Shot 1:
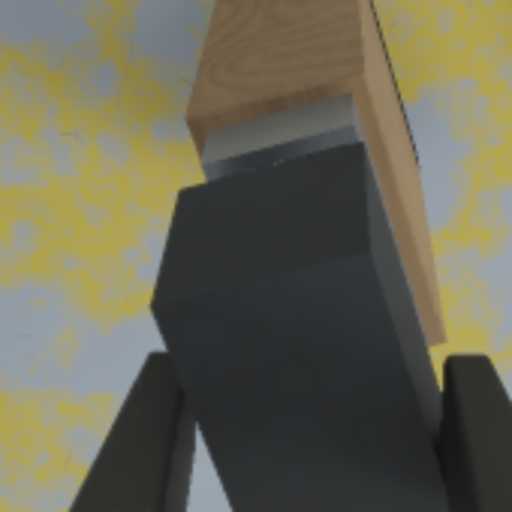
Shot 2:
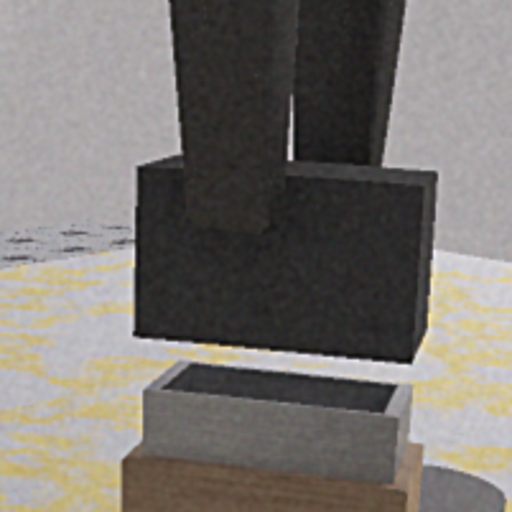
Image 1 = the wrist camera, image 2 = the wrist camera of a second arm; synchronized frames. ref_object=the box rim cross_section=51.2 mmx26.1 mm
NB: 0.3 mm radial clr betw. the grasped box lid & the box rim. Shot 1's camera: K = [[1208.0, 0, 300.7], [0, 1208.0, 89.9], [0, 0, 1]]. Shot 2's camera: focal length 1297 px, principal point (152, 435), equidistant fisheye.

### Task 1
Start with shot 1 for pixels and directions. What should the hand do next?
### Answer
It's lined up and straight, so slide it straight on.
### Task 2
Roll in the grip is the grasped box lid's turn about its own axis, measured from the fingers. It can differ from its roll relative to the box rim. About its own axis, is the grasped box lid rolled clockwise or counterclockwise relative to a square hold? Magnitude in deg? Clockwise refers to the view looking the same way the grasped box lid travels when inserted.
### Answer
Counterclockwise, 17 deg
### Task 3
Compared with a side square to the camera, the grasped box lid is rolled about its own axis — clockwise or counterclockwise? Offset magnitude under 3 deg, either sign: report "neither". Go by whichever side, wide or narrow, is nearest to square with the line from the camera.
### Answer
Counterclockwise
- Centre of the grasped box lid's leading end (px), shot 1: (320, 310)
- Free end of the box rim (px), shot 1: (320, 275)
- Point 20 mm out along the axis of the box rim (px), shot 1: (320, 343)
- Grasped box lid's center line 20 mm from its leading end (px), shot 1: (319, 385)
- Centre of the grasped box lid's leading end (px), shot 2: (285, 334)
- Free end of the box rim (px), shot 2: (282, 386)
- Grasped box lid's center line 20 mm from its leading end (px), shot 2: (289, 236)
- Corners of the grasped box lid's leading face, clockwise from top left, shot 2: (132, 338), (175, 308), (427, 332), (411, 365)
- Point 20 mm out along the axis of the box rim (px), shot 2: (287, 290)
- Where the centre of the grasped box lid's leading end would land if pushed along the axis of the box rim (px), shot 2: (282, 386)
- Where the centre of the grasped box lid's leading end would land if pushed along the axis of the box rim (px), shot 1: (320, 275)
